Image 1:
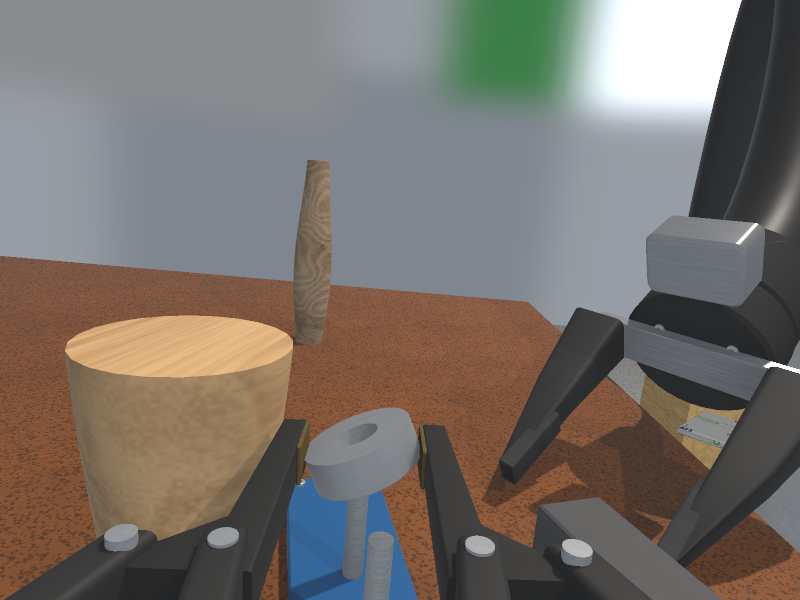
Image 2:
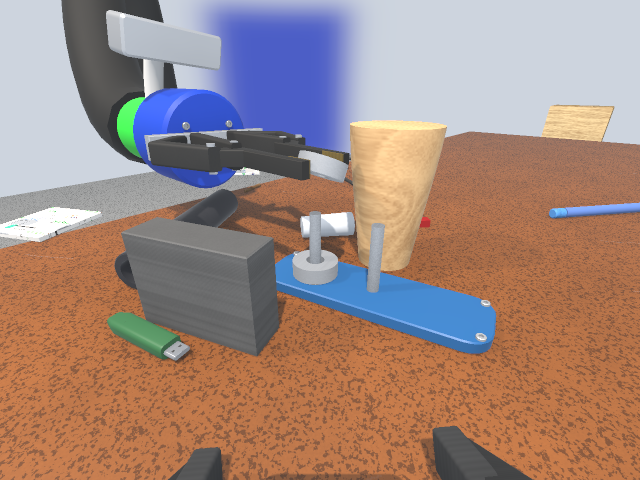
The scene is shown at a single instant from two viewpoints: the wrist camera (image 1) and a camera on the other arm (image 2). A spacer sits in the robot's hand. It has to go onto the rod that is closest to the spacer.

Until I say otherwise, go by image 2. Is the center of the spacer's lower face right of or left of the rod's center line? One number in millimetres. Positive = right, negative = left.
2
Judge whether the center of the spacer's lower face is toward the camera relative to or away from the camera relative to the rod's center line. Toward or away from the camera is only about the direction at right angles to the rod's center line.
away
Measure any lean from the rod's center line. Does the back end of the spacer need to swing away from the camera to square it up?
No
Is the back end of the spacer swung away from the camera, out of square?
Yes
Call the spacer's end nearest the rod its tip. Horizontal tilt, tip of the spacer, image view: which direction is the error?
Left
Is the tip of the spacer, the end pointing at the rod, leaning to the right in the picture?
No
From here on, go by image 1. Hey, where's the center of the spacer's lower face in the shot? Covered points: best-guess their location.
(369, 467)
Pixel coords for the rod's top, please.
(381, 539)
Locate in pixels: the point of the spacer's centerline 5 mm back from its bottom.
(362, 449)
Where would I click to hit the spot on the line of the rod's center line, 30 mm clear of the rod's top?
(391, 429)
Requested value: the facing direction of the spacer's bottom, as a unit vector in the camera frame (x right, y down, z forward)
[0.32, 0.93, 0.16]
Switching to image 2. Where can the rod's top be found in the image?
(315, 213)
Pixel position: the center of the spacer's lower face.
(319, 175)
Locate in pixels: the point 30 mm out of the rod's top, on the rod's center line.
(315, 157)
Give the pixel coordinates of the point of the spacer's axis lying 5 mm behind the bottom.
(321, 166)
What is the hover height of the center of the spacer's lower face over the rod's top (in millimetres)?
20 mm
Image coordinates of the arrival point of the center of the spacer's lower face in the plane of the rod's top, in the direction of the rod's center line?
(319, 210)
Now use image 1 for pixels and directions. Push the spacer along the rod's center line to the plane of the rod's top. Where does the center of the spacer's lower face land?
(363, 540)
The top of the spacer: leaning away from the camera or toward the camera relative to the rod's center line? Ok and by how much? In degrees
away, 2°
